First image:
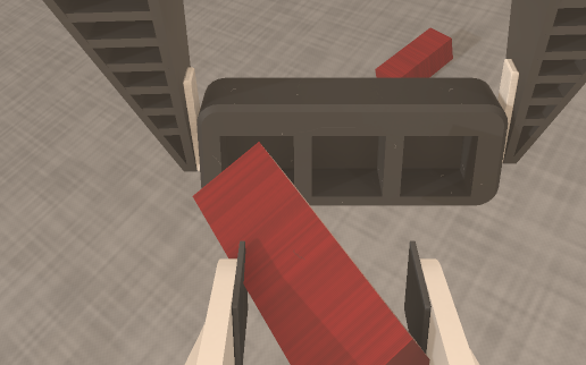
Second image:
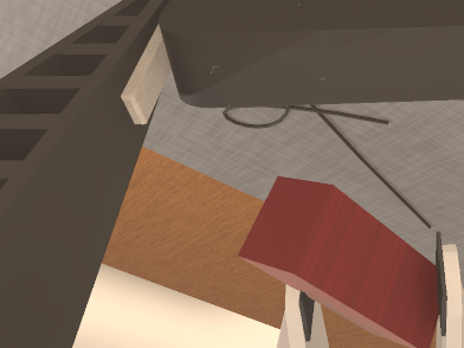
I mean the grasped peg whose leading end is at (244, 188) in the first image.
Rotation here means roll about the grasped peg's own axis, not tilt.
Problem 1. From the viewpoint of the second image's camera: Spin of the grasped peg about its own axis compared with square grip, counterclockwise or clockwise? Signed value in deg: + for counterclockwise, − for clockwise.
-26
